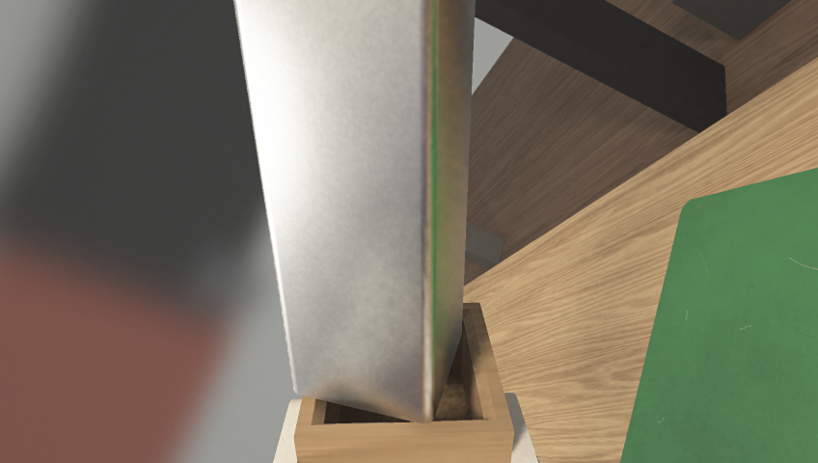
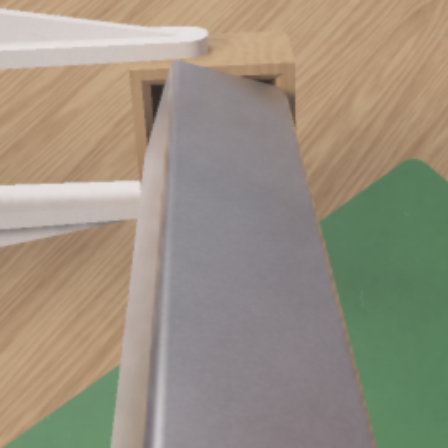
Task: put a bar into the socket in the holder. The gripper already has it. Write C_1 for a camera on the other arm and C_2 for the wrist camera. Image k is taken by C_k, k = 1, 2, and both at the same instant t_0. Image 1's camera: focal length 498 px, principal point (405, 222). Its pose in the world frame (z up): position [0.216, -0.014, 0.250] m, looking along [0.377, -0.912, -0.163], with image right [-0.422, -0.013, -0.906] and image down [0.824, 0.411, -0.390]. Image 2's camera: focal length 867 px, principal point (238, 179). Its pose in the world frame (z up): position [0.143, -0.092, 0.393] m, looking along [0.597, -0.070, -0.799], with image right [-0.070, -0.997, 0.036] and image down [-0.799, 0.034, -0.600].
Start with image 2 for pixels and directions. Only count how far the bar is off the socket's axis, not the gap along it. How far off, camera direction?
4.2 mm too close to the camera.
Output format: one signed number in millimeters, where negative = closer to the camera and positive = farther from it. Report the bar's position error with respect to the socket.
-4.2
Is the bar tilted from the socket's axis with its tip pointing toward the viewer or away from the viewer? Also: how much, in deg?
0°
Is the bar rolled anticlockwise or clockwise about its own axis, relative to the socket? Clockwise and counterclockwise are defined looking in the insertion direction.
Clockwise
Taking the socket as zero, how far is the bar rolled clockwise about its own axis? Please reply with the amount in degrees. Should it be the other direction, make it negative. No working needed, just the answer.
19
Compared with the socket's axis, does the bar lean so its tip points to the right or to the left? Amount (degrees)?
0°
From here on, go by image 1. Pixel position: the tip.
(383, 358)
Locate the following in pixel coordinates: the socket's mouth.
(402, 358)
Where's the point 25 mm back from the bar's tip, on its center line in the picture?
(378, 260)
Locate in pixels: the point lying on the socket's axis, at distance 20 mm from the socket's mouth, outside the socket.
(400, 282)
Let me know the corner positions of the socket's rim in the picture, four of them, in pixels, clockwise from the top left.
(338, 317), (463, 314), (484, 411), (322, 416)
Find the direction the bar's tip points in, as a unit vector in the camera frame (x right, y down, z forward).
[0.02, 0.90, 0.44]
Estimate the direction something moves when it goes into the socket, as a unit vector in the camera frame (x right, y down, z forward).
[0.02, 0.90, 0.44]
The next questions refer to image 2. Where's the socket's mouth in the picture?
(216, 141)
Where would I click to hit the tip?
(214, 127)
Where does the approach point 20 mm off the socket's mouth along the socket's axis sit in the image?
(218, 177)
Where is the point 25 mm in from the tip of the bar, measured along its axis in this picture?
(216, 171)
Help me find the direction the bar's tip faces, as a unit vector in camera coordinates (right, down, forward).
[-0.05, -0.46, 0.89]
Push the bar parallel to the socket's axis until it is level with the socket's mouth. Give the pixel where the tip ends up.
(214, 126)
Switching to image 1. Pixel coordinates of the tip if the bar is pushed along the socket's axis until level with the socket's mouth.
(383, 360)
